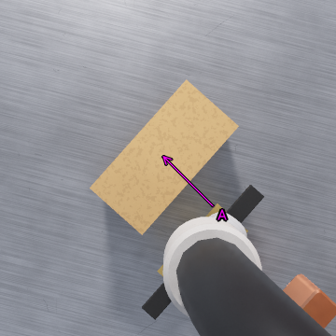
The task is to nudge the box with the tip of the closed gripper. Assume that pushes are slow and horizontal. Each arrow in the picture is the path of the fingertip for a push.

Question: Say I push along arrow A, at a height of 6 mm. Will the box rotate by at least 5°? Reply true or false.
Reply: false
